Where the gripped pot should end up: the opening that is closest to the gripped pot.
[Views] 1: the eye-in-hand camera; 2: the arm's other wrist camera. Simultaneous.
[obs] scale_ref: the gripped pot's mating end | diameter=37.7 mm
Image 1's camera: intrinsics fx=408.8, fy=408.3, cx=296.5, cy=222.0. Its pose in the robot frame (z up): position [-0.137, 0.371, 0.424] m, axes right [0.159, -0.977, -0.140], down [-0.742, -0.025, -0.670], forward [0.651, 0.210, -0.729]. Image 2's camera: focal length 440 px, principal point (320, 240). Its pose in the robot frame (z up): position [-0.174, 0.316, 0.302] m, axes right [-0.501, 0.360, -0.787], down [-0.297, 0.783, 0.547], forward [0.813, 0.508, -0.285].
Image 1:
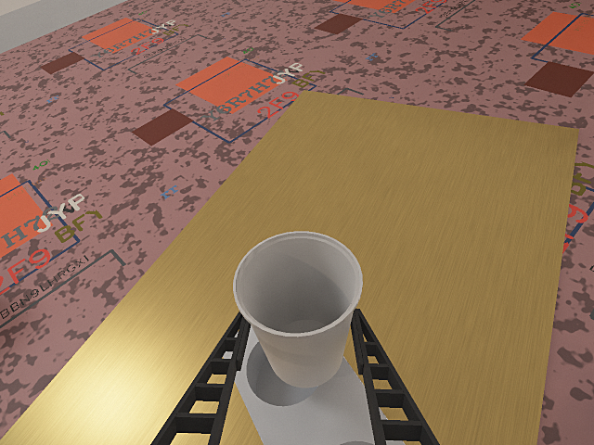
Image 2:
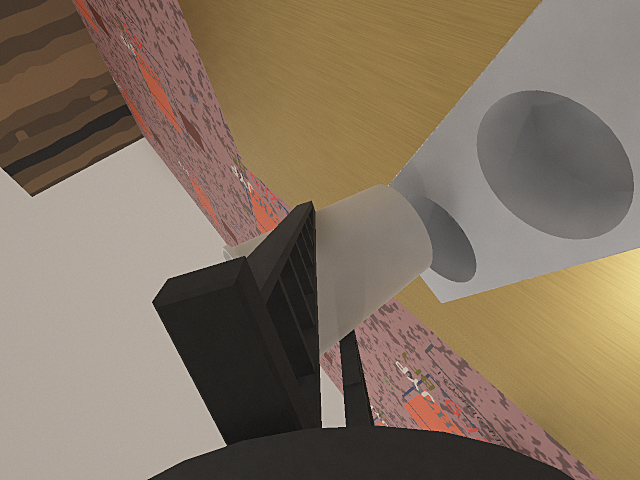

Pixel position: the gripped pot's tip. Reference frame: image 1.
(305, 351)
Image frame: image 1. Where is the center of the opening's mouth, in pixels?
(285, 365)
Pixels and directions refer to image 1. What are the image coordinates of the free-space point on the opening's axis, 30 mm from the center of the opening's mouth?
(275, 339)
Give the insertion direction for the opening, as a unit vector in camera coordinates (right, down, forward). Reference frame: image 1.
[0.14, 0.67, 0.73]
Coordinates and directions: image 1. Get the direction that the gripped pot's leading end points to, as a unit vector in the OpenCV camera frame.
[0.07, 0.70, 0.71]
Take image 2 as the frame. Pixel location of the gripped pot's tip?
(398, 228)
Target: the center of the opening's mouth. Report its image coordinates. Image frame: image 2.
(433, 239)
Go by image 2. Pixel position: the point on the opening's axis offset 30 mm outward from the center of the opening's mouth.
(377, 282)
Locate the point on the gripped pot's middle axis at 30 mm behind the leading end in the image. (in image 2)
(334, 267)
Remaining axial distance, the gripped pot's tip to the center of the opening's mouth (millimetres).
12 mm
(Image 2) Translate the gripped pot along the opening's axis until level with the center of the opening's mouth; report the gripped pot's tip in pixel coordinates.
(420, 212)
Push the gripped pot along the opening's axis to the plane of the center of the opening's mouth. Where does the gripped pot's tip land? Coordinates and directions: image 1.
(308, 360)
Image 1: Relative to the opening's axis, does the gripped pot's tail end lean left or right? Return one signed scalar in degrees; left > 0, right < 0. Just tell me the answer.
-4
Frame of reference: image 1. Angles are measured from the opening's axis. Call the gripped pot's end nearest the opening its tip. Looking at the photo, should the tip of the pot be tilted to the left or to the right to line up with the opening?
To the right.
